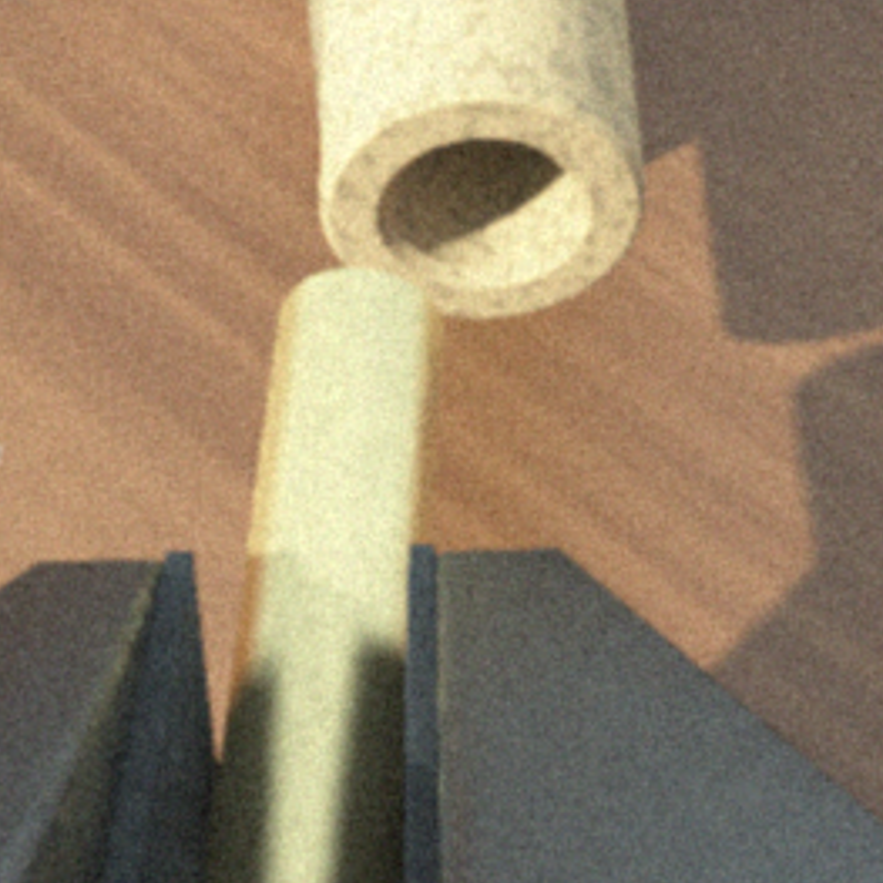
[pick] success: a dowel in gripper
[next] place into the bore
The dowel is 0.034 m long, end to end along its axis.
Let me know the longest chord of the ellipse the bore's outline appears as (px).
187 px
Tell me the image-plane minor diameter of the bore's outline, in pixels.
130 px
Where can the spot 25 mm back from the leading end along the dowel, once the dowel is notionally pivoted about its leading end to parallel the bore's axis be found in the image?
(360, 859)
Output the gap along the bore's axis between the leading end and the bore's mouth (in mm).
8.9 mm
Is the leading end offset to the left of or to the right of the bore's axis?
Left
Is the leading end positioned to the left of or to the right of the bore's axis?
Left
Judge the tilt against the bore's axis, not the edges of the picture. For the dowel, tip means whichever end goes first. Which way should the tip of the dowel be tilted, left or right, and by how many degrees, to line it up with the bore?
Left, 4 degrees
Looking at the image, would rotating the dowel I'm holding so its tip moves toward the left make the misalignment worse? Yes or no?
No
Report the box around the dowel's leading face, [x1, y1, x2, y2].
[279, 268, 442, 381]
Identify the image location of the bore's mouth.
(483, 216)
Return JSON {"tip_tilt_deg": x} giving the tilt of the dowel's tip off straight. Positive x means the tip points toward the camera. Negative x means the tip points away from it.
{"tip_tilt_deg": -3}
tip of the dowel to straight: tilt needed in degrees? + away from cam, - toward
-3°
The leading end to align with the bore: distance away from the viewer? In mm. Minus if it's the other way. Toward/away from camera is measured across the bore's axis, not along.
+2.7
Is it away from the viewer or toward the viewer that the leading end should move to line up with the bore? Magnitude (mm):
Away, 2.7 mm
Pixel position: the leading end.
(361, 326)
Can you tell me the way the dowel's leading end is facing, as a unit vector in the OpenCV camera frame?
[0.02, -0.81, 0.59]
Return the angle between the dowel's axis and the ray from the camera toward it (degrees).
47°
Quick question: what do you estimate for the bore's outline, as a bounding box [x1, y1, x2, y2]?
[390, 148, 576, 278]
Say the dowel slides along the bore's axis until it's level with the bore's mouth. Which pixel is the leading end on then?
(361, 177)
